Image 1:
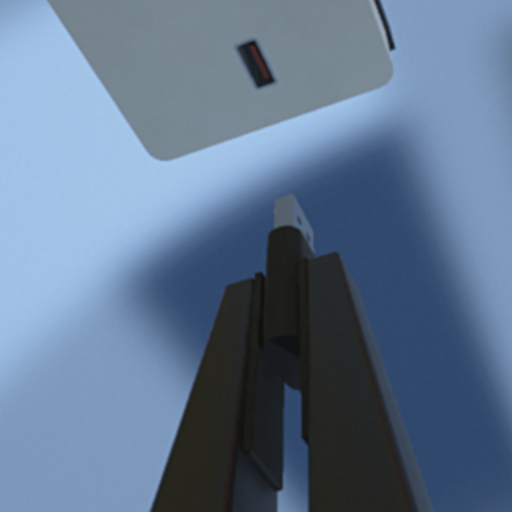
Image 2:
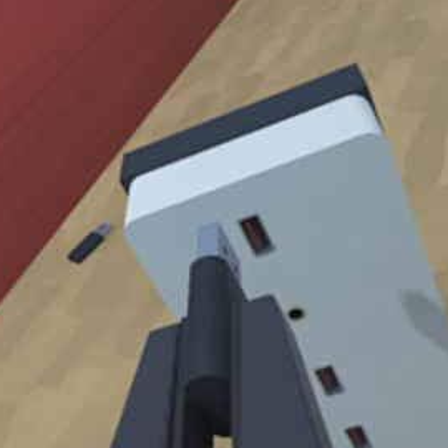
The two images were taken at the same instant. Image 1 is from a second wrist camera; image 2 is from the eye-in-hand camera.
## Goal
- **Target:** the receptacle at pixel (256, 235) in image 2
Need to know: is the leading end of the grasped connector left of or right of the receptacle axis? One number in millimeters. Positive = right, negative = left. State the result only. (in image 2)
-8.5
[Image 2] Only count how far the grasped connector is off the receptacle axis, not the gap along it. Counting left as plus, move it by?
-8.5 mm
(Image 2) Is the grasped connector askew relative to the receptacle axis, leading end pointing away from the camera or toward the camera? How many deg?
Toward, 0.6°
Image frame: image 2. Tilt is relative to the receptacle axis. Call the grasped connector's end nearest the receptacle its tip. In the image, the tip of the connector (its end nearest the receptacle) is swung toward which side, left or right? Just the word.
right
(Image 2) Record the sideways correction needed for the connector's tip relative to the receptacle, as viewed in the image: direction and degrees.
Left, 1.8°
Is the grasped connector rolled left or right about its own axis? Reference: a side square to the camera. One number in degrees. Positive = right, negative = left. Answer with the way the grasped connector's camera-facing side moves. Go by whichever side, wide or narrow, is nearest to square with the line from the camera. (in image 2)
-23.3
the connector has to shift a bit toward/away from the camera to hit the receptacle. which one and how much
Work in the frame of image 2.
away, 22.7 mm
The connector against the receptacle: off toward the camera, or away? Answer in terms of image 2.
toward the camera
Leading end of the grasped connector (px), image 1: (294, 215)
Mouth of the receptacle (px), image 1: (256, 64)
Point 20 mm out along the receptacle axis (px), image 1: (249, 104)
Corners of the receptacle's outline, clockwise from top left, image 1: (235, 46), (254, 39), (275, 82), (257, 88)
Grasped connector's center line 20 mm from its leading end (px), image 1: (294, 279)
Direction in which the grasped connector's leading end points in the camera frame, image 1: [0.00, -0.54, 0.84]
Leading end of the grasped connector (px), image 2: (219, 245)
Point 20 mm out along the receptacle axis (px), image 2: (262, 287)
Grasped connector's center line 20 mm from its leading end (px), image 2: (219, 315)
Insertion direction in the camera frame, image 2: [-0.03, -0.53, 0.85]
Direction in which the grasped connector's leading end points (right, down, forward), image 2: [0.00, -0.54, 0.84]
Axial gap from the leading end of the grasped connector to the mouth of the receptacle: 31.5 mm
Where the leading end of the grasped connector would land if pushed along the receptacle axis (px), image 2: (216, 164)
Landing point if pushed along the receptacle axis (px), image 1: (297, 138)
